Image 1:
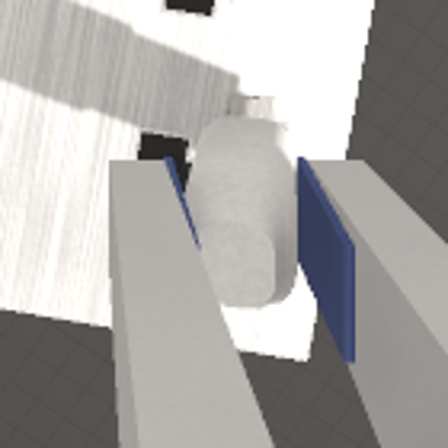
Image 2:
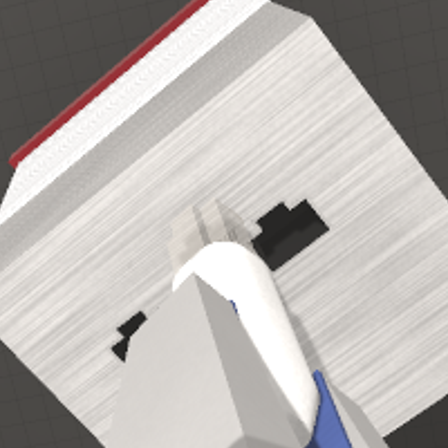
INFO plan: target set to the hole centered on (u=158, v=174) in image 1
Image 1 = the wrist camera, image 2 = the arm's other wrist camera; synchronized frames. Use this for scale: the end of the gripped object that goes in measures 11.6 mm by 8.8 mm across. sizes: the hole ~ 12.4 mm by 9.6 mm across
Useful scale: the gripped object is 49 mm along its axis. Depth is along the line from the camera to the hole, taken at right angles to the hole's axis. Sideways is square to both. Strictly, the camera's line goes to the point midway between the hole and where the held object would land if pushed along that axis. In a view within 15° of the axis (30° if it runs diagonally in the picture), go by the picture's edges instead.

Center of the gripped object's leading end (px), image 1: [252, 135]
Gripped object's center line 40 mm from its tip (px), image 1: [238, 234]
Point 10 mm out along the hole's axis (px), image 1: [166, 207]
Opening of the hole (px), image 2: [288, 236]
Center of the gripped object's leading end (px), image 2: [203, 229]
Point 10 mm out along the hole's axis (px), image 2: [300, 254]
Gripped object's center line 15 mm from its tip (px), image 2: [220, 280]
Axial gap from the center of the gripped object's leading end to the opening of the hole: 4.3 mm
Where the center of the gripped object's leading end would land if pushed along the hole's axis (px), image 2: [201, 222]
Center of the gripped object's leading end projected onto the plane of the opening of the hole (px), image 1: [246, 123]

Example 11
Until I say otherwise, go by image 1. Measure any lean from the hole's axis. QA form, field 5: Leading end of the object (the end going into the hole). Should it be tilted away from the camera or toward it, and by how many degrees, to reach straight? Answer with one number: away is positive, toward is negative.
-12°

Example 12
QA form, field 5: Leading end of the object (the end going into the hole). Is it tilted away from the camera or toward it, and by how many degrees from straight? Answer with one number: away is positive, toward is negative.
12°

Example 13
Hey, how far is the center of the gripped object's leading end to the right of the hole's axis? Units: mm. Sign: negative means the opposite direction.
15.2

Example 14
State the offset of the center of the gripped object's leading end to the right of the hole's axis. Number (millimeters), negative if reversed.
15.2

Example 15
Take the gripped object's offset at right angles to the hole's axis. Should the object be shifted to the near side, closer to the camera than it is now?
No

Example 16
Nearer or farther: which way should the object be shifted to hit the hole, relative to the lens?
Farther

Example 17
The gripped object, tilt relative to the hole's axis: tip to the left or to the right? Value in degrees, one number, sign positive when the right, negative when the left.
10

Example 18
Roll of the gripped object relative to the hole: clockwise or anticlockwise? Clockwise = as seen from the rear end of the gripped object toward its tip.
Anticlockwise

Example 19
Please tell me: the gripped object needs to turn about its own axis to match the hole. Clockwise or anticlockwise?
Clockwise

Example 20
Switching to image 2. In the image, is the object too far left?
Yes

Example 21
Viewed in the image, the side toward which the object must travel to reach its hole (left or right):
Right
